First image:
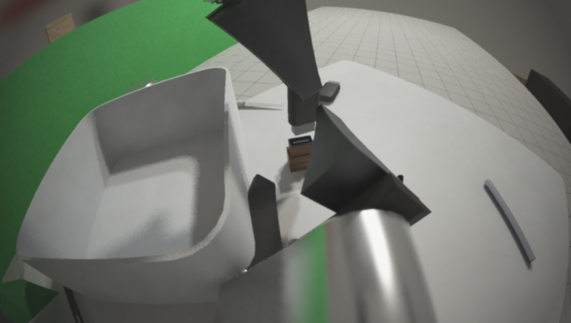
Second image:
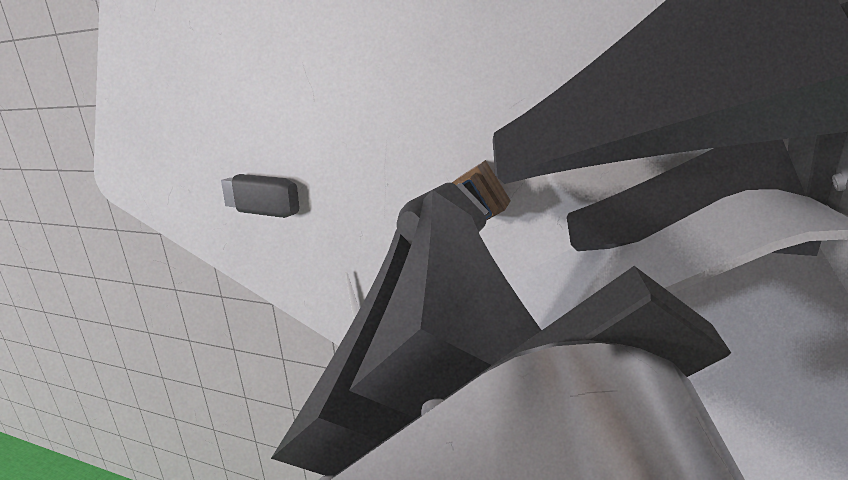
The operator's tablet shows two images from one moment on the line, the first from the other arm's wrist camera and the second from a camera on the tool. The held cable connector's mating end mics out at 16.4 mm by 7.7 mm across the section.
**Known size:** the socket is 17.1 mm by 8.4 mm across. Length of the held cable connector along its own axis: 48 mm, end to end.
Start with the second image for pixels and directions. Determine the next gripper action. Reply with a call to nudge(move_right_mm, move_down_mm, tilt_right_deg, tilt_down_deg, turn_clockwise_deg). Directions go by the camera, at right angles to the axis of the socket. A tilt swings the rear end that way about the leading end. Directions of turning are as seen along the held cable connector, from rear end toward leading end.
nudge(-1.3, 2.9, 4, 2, 14)
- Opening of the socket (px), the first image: x=300, y=140
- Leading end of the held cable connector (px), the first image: x=302, y=130
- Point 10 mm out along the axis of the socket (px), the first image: x=300, y=130
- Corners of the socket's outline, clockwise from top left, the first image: x=289, y=139, x=309, y=135, x=312, y=142, x=291, y=145
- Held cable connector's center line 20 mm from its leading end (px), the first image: x=303, y=108
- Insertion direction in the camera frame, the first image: [0.07, 0.71, 0.70]
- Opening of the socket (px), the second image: x=472, y=202
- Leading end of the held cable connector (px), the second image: x=468, y=203
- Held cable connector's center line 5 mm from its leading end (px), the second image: x=464, y=205
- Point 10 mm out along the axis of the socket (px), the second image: x=466, y=208
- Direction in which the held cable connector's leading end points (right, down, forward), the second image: [0.40, -0.29, 0.87]
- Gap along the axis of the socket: 11.6 mm
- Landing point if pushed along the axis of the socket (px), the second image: x=475, y=196
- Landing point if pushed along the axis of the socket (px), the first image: x=303, y=142
